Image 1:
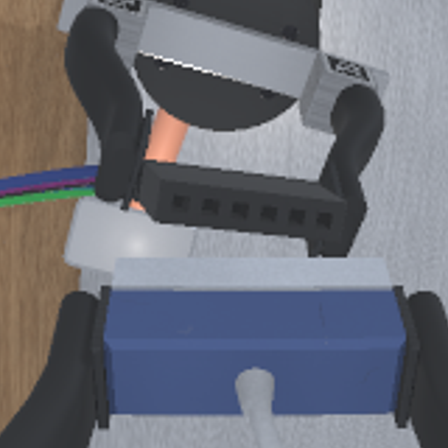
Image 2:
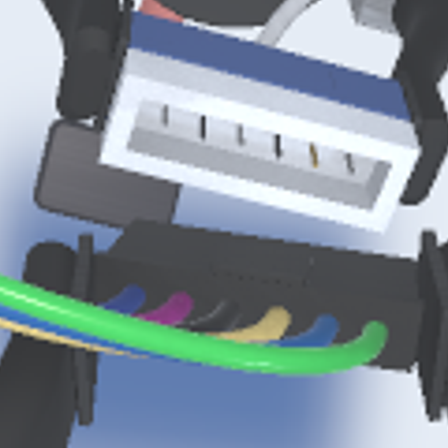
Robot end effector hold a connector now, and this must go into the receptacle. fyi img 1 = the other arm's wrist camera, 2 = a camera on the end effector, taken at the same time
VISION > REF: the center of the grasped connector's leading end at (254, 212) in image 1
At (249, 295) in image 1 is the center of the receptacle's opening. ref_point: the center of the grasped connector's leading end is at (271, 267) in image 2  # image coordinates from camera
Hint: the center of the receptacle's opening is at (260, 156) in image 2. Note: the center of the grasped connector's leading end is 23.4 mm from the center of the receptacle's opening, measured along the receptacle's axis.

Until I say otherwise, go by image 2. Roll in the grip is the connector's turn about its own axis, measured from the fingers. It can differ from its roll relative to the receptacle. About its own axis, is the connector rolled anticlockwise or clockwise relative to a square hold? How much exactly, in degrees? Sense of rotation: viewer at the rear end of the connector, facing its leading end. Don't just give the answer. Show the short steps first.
Across its leading end, its midline runs from (133, 246) to (413, 288)
Square in the fingers, that would run from (132, 261) to (414, 272)
So it's rolled about 6° clockwise
=> 6 degrees clockwise

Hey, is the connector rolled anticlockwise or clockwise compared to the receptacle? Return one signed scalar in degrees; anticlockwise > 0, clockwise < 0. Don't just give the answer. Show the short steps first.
Across its leading end, its midline runs from (133, 246) to (413, 288)
Matched to the receptacle, that would run from (138, 218) to (405, 316)
So it's rolled about 12° anticlockwise
=> 12

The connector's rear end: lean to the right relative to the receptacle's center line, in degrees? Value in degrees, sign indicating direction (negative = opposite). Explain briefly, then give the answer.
Leading end at (271, 267)
10 mm back along its center line: (262, 290)
If it were straight, that would be at (275, 312)
The difference has a component of 11.0 px to the left
At about 7.73 px/mm, that's 11.0 / 7.73 = 1.4 mm
Its rear end leans asin(1.4 / 10) = 8° that way, so its leading end points to the right
=> -8

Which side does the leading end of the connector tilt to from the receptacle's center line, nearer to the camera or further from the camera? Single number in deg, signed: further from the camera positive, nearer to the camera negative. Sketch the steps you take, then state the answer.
Leading end at (271, 267)
10 mm back along its center line: (262, 290)
If it were straight, that would be at (275, 312)
The difference has a component of 19.9 px nearer to the camera
At about 6.1 px/mm, that's 19.9 / 6.1 = 3.3 mm
Its rear end leans asin(3.3 / 10) = 19° that way, so its leading end points further from the camera
=> 19

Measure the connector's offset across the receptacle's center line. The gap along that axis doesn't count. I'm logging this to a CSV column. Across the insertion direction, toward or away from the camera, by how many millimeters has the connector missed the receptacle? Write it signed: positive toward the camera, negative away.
-3.7

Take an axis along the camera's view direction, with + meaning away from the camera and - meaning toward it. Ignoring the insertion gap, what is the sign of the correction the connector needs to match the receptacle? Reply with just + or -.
-
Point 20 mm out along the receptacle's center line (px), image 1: (246, 236)
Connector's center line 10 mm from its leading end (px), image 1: (239, 200)
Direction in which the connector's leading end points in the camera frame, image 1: [0.25, 0.23, -0.94]
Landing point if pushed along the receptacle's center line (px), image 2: (263, 177)
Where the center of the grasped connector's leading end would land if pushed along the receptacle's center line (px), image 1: (259, 279)

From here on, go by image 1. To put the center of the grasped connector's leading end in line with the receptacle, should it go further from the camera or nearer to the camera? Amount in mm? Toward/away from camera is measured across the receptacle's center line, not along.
3.2 mm further

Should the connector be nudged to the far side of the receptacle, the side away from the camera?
Yes
